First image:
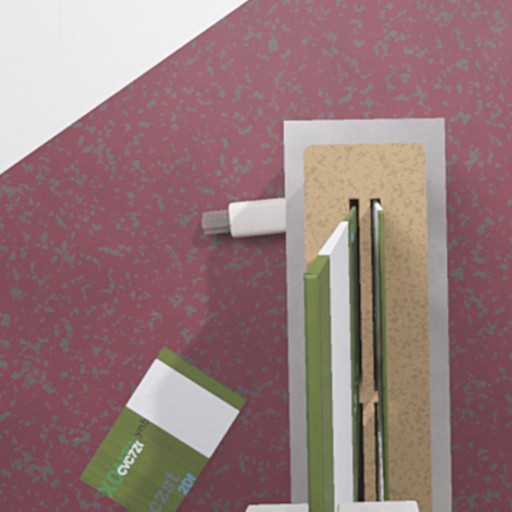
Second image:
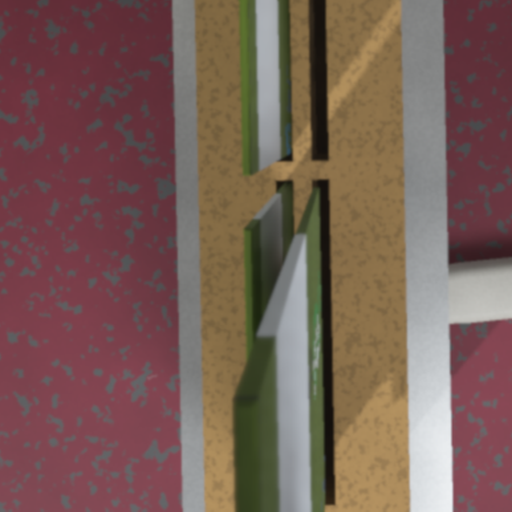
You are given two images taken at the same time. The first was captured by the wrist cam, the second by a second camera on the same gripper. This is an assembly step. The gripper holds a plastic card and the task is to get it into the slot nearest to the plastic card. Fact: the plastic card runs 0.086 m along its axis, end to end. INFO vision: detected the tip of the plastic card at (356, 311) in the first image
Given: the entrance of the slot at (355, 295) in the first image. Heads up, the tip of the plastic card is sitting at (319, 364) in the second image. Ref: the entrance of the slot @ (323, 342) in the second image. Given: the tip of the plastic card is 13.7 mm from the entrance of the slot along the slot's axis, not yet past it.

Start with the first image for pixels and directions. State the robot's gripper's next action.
Shift the plastic card 0.8 mm up in the image. Then guide it straight in.
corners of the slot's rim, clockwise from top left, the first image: (348, 198), (359, 198), (362, 391), (352, 391)
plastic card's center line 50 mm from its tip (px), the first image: (347, 413)
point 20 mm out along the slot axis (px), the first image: (353, 315)
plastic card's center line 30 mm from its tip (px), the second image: (312, 452)
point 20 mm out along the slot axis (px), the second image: (321, 383)
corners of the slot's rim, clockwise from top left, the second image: (311, 179), (329, 179), (335, 505), (318, 505)
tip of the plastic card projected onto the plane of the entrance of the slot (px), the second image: (321, 337)
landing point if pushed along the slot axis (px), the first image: (357, 298)
